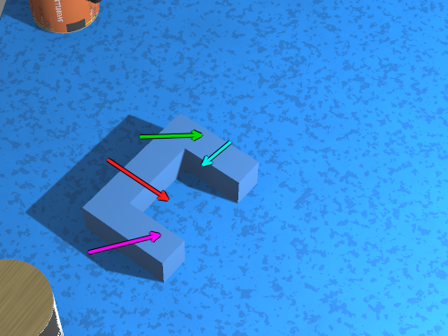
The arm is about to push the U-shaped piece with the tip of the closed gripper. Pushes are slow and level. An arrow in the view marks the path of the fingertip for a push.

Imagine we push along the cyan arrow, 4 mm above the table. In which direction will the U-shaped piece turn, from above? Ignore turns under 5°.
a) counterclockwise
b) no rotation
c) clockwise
b
